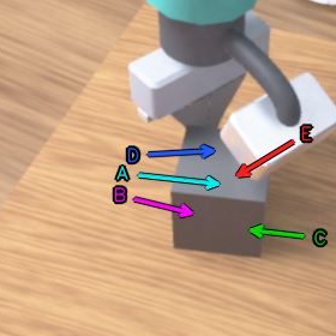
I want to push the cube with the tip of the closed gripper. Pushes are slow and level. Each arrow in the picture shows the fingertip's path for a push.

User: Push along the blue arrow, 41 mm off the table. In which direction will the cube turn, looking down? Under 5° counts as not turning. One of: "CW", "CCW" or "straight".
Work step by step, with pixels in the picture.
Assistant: The push goes from [149, 154] to [212, 150].
In the picture, it goes mostly right.
The center of mass is at [223, 191]. Projected to the push's height, it's at [223, 175].
The push's line passes above the center of mass.
Pushing right, above the center of mass, turns it clockwise.
Answer: CW
